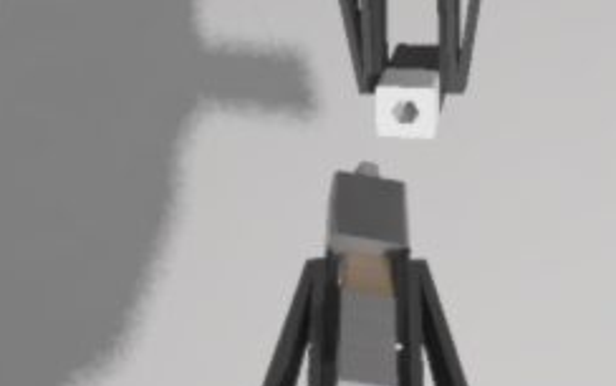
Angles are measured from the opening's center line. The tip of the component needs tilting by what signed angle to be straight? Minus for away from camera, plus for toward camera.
+4°
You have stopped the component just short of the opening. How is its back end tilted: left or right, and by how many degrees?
Right, 9°
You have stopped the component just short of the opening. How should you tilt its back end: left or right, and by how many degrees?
Left, 9°
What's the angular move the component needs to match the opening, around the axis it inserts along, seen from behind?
12 degrees counterclockwise
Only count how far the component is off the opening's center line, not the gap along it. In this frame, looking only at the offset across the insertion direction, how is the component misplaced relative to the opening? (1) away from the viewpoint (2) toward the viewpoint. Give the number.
2
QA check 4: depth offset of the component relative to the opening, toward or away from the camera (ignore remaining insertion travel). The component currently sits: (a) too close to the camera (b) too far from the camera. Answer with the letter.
a
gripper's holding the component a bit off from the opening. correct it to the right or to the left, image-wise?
to the right
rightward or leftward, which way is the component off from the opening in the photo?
leftward
